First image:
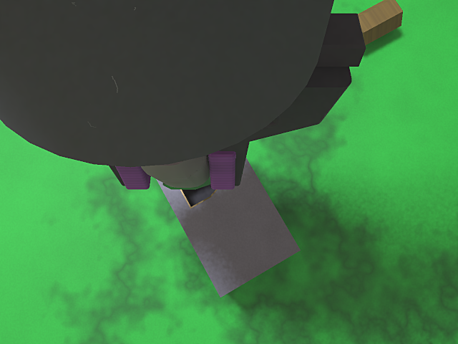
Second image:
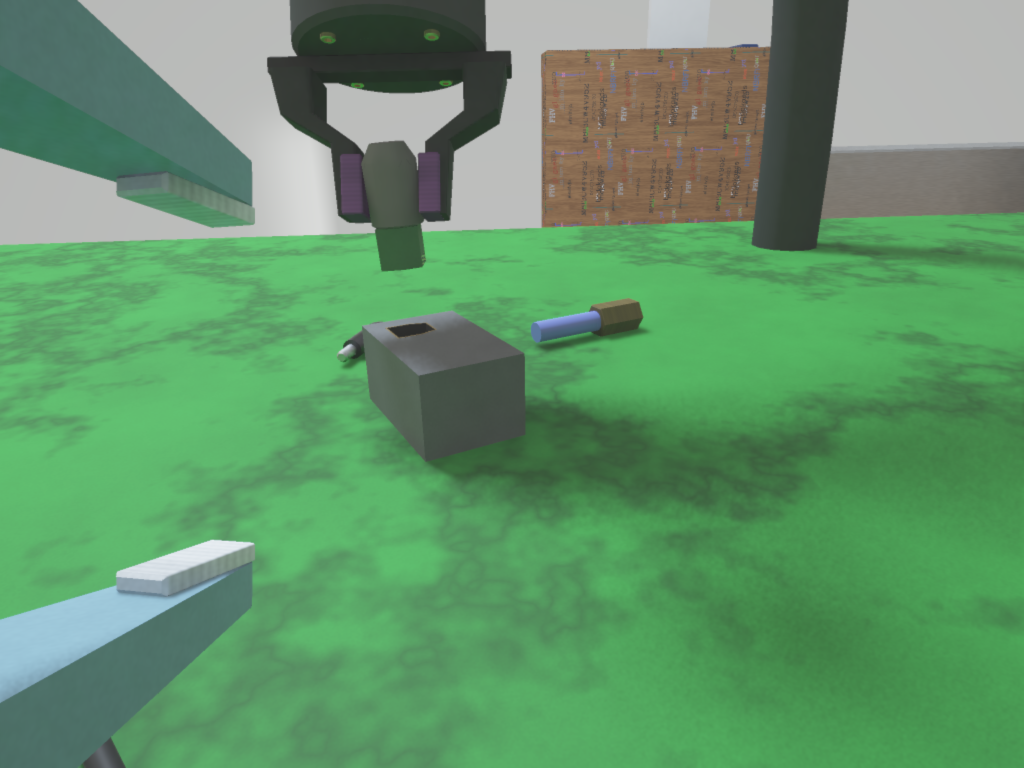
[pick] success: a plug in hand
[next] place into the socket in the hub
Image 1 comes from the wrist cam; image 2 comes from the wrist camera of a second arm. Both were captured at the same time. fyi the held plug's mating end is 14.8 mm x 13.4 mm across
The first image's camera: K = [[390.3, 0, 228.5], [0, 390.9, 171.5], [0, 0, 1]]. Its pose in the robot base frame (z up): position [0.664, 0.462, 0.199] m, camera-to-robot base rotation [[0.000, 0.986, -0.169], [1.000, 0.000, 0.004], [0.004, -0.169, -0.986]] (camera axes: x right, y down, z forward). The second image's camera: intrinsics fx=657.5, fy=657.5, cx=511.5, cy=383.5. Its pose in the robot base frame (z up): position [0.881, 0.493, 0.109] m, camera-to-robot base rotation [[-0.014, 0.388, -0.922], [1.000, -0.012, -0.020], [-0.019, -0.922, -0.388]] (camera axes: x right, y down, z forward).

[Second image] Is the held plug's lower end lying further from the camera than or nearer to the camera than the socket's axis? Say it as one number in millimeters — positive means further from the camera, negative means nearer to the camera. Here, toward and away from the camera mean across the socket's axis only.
1.4
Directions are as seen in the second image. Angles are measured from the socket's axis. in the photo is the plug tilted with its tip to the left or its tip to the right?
right
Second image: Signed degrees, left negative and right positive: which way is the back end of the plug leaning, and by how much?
-3.7°
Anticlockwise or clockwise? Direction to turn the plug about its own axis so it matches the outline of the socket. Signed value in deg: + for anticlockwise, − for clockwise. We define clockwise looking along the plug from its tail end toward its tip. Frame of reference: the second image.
29.6
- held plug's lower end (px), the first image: (191, 171)
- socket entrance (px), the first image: (198, 184)
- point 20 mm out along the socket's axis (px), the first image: (195, 176)
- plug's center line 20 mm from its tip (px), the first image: (182, 162)
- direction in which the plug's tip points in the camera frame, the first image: [0.06, 0.15, 0.99]
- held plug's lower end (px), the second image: (404, 265)
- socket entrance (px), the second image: (411, 329)
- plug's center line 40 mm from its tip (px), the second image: (387, 152)
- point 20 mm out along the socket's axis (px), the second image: (407, 278)
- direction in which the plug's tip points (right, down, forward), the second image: [0.08, 0.91, 0.40]
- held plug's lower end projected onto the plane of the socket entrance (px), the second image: (410, 328)
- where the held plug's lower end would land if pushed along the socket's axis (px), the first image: (196, 181)
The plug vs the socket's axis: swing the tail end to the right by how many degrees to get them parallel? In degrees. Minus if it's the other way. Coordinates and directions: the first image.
3.6
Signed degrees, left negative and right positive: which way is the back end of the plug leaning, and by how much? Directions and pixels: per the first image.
-3.6°
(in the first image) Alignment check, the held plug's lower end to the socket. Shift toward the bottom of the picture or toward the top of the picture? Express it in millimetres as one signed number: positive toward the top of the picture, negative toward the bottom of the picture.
-1.3
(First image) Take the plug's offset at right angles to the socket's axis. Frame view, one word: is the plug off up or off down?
up
